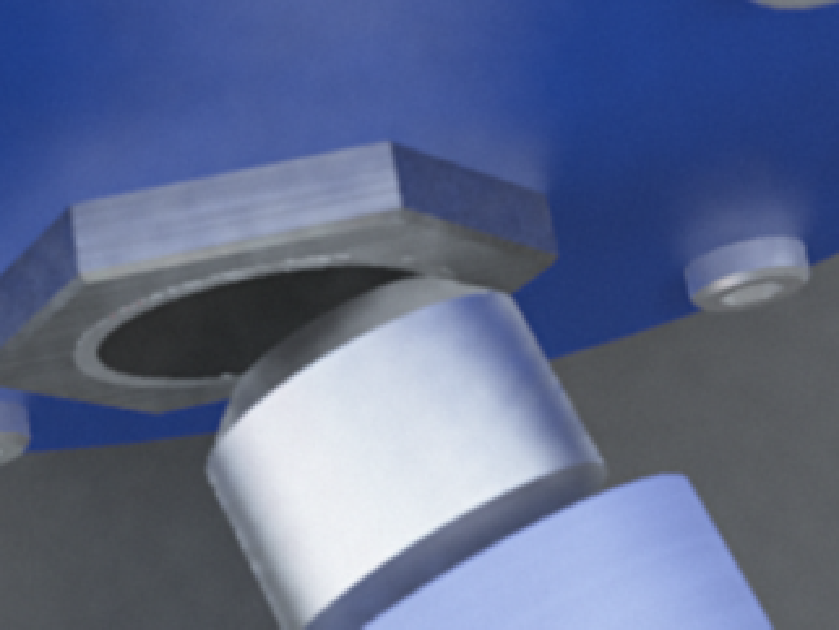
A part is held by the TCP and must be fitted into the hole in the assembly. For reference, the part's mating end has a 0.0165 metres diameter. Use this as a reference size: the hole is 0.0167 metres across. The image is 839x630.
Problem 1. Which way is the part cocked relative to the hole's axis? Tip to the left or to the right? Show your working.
Tip at (340, 344)
10 mm back along its center line: (437, 530)
If it were straight, that would be at (376, 554)
The difference has a component of 64.4 px to the right
At about 21.61 px/mm, that's 64.4 / 21.61 = 3.0 mm
Its tail end leans asin(3.0 / 10) = 17° that way, so its tip points to the left
Answer: left

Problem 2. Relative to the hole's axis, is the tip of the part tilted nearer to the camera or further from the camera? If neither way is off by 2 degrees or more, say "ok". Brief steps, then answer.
If it were straight, the part would be seen about 75° from end-on
It's seen about 74° from end-on
Its tail end leans 75 - 74 = 1° nearer to the camera, so its tip points further from the camera
Answer: ok

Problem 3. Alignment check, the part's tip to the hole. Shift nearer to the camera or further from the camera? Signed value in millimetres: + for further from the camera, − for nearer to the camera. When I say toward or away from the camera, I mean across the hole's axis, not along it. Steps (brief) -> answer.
Tip at (340, 344), hole at (268, 323)
Gap along the axis ≈ 1.9 mm
Pushed straight in, it lands at (333, 306)
Its miss has a component of 4.7 px nearer to the camera
Scale that way ≈ 5.77 px/mm
Offset = 4.7 / 5.77 = 0.8 mm
Answer: 0.8

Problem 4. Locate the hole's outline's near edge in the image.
(258, 274)

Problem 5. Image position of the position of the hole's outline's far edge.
(277, 368)

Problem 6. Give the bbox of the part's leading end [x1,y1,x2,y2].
[232, 277, 445, 410]

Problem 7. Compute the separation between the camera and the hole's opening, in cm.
13.6 cm

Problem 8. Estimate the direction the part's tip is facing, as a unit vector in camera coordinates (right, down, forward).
[-0.49, -0.75, 0.45]

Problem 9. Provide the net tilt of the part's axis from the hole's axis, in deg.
17 degrees

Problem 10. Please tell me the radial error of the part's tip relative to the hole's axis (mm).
3.3 mm
